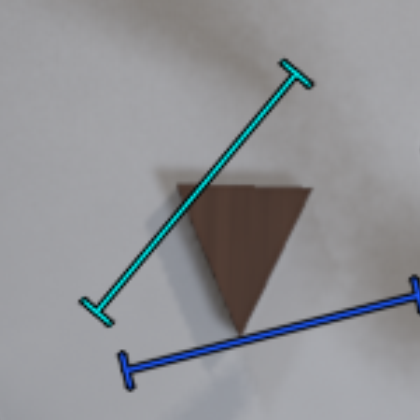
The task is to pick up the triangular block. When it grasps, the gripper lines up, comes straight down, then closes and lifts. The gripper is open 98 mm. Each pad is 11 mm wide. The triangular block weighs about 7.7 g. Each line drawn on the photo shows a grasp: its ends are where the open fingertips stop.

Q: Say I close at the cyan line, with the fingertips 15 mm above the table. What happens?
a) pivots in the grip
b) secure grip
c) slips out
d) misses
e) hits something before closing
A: d
